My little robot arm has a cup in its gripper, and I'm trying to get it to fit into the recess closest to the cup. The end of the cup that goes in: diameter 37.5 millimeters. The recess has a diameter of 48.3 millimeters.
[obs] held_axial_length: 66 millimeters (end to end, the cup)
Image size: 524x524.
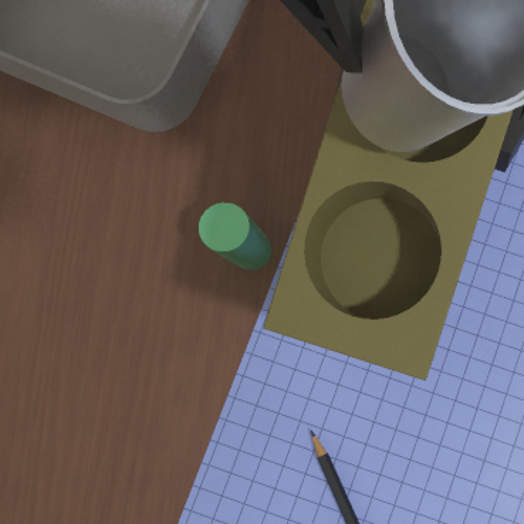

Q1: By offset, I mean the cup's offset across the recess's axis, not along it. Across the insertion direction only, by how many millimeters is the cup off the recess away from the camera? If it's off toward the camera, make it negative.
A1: -3 mm
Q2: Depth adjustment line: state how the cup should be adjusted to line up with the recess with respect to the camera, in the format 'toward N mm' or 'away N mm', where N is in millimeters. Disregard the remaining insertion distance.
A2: away 3 mm
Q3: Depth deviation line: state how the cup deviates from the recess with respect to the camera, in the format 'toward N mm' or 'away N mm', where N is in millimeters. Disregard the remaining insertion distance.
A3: toward 3 mm
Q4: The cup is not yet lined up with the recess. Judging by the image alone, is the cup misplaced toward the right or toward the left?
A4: Toward the left
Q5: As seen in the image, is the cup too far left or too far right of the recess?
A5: Too far left
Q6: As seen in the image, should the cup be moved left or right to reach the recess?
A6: Right
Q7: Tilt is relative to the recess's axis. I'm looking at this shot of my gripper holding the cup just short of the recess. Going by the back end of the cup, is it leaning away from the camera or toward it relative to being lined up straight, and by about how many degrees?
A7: Toward the camera, 9°
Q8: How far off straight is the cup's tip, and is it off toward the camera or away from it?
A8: 9°, away from the camera
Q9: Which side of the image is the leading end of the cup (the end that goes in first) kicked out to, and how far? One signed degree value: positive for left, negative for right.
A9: 20°
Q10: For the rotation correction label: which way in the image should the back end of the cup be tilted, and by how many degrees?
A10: Left, 20°
